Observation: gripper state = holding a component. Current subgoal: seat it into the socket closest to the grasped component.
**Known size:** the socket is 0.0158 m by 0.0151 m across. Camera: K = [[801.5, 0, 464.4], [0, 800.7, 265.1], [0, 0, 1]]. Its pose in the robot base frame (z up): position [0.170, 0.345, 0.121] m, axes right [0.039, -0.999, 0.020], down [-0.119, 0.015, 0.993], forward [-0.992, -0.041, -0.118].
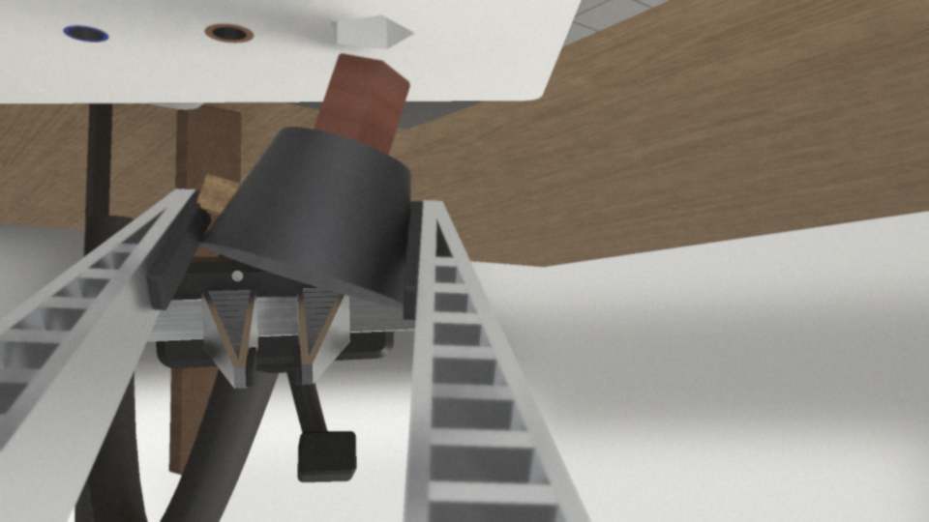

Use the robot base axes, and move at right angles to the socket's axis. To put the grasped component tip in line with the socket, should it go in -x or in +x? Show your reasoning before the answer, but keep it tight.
Move right ≈ -0.4 mm, along [-0.07, -1.00, 0.00]
Move away from the camera ≈ -5.4 mm, along [-1.00, 0.07, 0.00]
x: -0.4 × -0.07 + -5.4 × -1.0 = 5.4 mm
Answer: +x
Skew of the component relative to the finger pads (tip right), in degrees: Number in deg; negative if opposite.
14
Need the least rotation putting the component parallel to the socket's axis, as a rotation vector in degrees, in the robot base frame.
[18, -1, 0]
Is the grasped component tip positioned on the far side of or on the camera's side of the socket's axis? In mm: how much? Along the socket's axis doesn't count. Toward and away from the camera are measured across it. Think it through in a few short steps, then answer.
Tip at (373,70), socket at (370,33)
Gap along the axis ≈ 5.2 mm
Pushed straight in, it lands at (372,44)
Its miss has a component of 11.4 px away from the camera
Scale that way ≈ 2.11 px/mm
Offset = 11.4 / 2.11 = 5.4 mm
Answer: far side, 5.4 mm
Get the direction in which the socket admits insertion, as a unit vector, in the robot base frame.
[0.00, 0.00, -1.00]
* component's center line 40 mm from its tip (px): (308,269)
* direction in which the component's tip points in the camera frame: [0.28, -0.95, 0.14]
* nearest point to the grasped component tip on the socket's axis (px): (370,60)
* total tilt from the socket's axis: 18°
